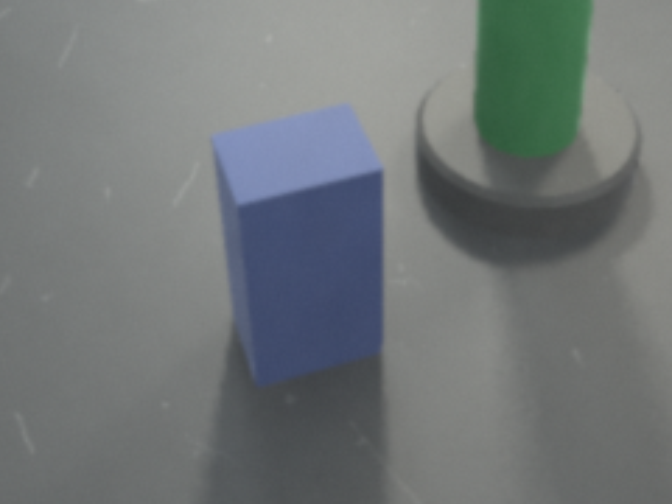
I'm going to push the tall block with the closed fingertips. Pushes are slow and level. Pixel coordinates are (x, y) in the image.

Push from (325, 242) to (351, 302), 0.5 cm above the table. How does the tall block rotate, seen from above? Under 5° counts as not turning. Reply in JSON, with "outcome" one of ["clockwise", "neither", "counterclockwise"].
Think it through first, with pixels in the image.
In the image, it goes mostly down.
The center of mass is at (301, 249). Projected to the push's height, it's at (306, 324).
The push's line passes right of the center of mass.
Pushing down, right of the center of mass, turns it clockwise.
Answer: {"outcome": "clockwise"}
